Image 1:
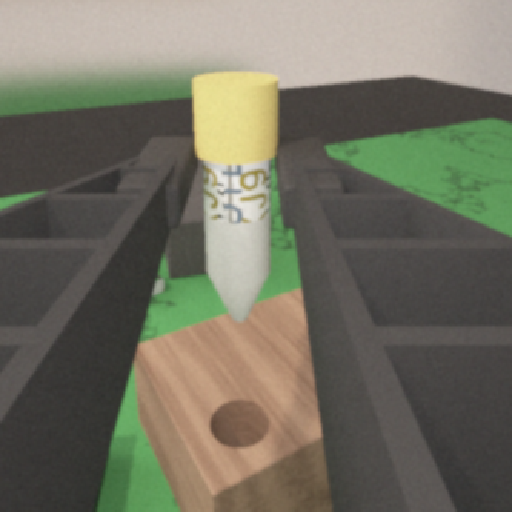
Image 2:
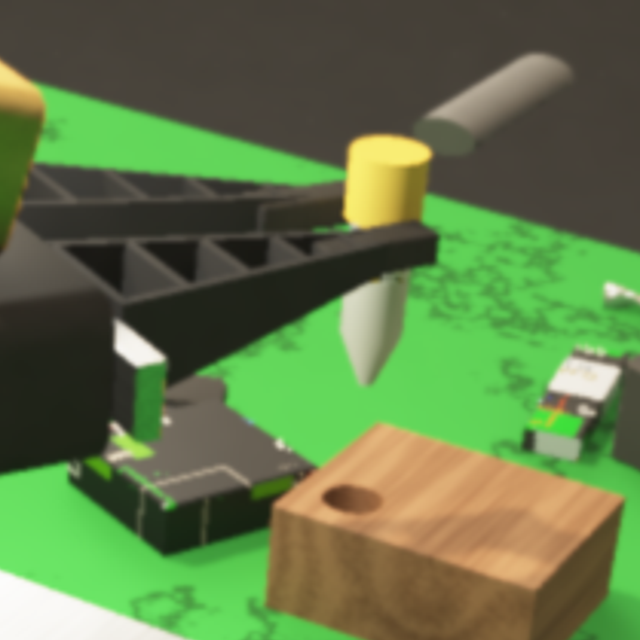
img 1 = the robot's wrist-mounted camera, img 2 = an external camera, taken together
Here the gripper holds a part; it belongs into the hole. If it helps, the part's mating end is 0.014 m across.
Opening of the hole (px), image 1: (239, 422)
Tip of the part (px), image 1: (239, 317)
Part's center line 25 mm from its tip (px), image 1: (237, 216)
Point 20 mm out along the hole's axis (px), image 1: (238, 354)
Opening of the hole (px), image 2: (352, 499)
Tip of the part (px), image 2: (366, 383)
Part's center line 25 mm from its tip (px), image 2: (377, 280)
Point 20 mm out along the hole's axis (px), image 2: (361, 422)
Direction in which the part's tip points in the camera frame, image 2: [-0.06, 0.85, 0.53]
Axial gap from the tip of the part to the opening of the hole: 30.1 mm
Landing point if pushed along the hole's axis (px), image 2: (353, 500)
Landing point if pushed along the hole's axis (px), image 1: (240, 422)
